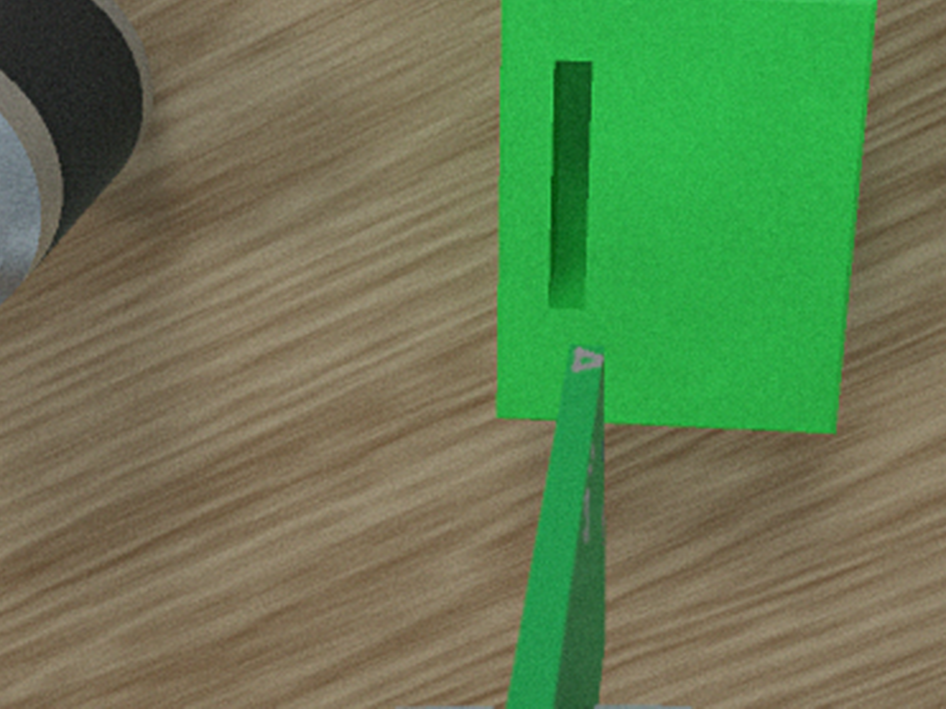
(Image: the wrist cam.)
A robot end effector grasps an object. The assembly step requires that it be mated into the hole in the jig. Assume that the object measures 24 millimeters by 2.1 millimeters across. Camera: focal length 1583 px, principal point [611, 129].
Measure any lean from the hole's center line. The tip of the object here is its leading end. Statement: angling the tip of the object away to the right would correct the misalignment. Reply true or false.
false
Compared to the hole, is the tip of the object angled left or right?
Right.
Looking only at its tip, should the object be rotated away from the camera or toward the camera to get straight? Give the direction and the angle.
Away from the camera, 6.6°
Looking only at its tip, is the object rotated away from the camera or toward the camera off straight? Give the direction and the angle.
Toward the camera, 6.6°
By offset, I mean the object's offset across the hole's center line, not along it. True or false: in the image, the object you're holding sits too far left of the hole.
False
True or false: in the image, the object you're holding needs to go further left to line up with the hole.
True
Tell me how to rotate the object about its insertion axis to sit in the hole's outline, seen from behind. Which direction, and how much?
Clockwise, 1.7 degrees
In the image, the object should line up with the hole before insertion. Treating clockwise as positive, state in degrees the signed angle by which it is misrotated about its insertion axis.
-1.7°
